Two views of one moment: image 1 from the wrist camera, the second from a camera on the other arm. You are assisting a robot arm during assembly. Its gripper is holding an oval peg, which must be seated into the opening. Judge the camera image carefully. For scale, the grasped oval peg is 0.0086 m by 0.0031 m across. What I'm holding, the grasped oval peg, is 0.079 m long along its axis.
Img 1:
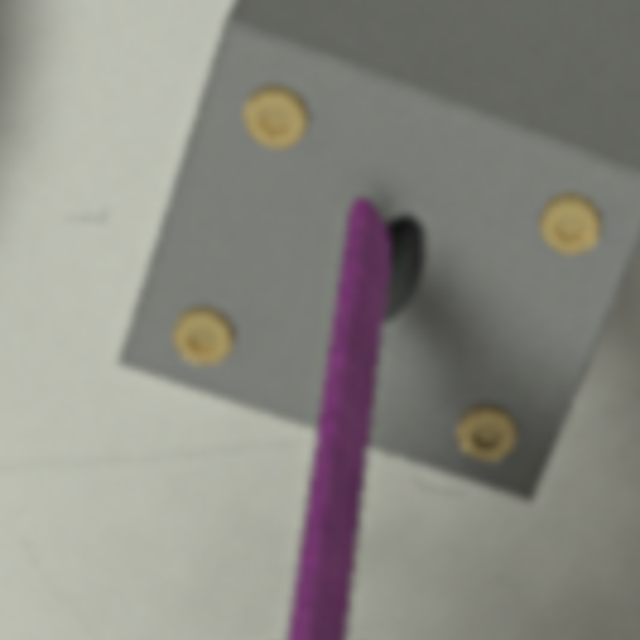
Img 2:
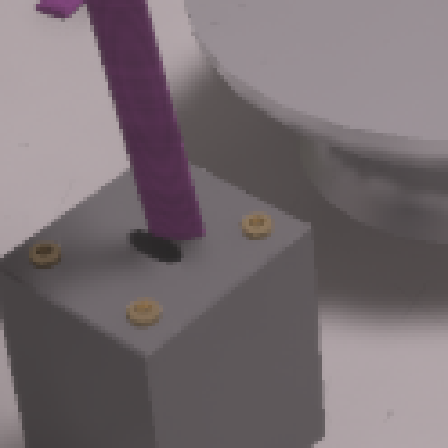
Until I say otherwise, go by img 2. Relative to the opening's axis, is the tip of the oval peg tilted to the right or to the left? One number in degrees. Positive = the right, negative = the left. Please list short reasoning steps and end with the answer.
Tip at [177, 234]
30 mm back along its center line: [132, 65]
If it were straight, that would be at [157, 61]
The difference has a component of 24.7 px to the left
At about 7.73 px/mm, that's 24.7 / 7.73 = 3.2 mm
Its tail end leans asin(3.2 / 30) = 6° that way, so its tip points to the right
=> +6

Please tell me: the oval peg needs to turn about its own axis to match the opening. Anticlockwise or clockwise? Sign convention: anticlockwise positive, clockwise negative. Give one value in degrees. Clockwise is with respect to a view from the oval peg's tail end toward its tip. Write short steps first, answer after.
Across its tip, its midline runs from [153, 231] to [202, 236]
Matched to the opening, that would run from [159, 224] to [196, 243]
So it's rolled about 23° anticlockwise
=> -23

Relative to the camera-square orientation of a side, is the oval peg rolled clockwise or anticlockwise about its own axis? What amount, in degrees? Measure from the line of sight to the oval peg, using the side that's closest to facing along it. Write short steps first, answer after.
Across its tip, its midline runs from [153, 231] to [202, 236]
Square to the camera, that would run from [151, 240] to [203, 227]
So it's rolled about 30° clockwise
=> Clockwise, 30 degrees

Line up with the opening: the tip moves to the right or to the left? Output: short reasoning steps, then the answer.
Tip at [177, 234], opening at [154, 246]
Gap along the axis ≈ 2.0 mm
Pushed straight in, it lands at [179, 244]
Its miss has a component of 24.2 px to the right
Scale that way ≈ 7.19 px/mm
Offset = 24.2 / 7.19 = 3.4 mm
=> Left
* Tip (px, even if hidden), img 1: [368, 243]
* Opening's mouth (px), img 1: [392, 270]
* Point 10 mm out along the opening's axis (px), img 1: [375, 332]
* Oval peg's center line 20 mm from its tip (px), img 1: [348, 397]
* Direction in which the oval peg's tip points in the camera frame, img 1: [-0.09, -0.61, 0.78]
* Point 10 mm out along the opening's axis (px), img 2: [147, 191]
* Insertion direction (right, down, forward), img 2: [0.02, 0.80, 0.60]
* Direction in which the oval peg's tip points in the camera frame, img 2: [0.12, 0.78, 0.61]
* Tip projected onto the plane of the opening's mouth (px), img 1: [372, 232]

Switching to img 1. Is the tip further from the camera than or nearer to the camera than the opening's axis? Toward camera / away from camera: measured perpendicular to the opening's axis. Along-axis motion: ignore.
Nearer

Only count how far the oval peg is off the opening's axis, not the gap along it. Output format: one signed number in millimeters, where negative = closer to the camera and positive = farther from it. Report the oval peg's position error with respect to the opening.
-2.6
